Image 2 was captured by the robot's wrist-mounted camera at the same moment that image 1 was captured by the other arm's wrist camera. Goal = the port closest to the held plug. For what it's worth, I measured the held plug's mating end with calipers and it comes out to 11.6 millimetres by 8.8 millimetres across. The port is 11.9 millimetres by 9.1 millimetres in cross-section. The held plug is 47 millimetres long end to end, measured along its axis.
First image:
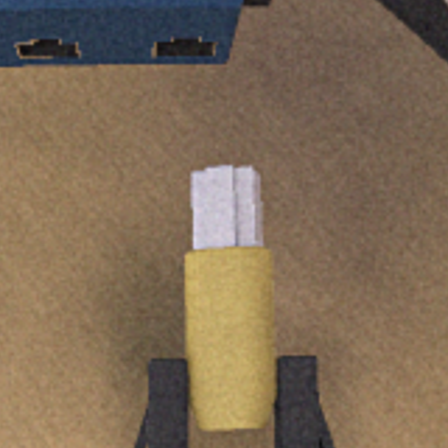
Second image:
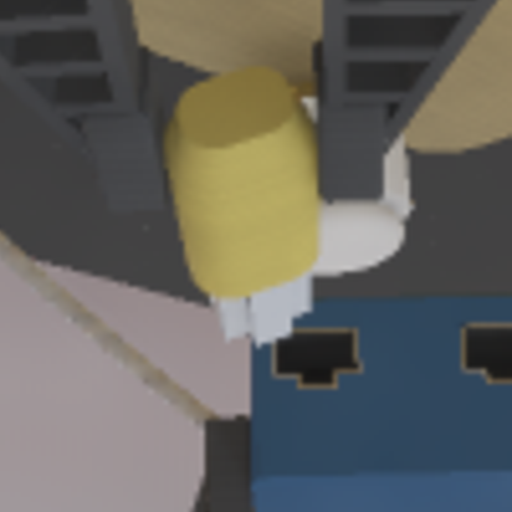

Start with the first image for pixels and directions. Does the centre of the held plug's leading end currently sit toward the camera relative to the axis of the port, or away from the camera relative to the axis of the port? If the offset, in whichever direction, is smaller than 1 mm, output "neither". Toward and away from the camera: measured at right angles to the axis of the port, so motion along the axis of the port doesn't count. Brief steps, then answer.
The first image: tip at (226, 172), port at (184, 49)
The second image: tip at (260, 304), port at (316, 351)
Let g be the gap along the axis, d the offset away from the first image's camera, and s the offset to the right in the first image
s ≈ 7.3 mm
In the first image it looks 23.4 mm out along the axis: 0.92 g + 0.39 d - 0.01 s = 23.4
In the second image it looks 6.4 mm out along the axis: 0.4 g + 0.91 d - 0.06 s = 6.4
Solving: g = 27.4 mm, d = -4.5 mm
Final answer: toward

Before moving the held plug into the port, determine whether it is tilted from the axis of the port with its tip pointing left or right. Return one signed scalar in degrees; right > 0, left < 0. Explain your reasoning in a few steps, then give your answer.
Tip at (226, 172)
30 mm back along its center line: (230, 333)
If it were straight, that would be at (230, 333)
The difference has a component of 0.0 px left
At about 5.51 px/mm, that's 0.0 / 5.51 = 0.0 mm
Its back end leans asin(0.0 / 30) = 0° that way
Final answer: 0

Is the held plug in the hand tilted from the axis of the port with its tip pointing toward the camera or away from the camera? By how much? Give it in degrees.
0°

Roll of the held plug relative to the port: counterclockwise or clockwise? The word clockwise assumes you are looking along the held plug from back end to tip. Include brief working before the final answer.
Across its tip, its midline runs from (196, 175) to (256, 170)
Matched to the port, that would run from (195, 173) to (256, 172)
So it's rolled about 20° counterclockwise
Final answer: counterclockwise
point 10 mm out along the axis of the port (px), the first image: (185, 95)
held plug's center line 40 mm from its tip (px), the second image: (240, 143)
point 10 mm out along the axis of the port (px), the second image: (314, 322)
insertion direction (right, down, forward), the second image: [0.03, 0.28, 0.96]
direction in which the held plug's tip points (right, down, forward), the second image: [0.03, 0.28, 0.96]
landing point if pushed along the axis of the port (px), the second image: (270, 385)
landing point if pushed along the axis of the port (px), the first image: (220, 38)
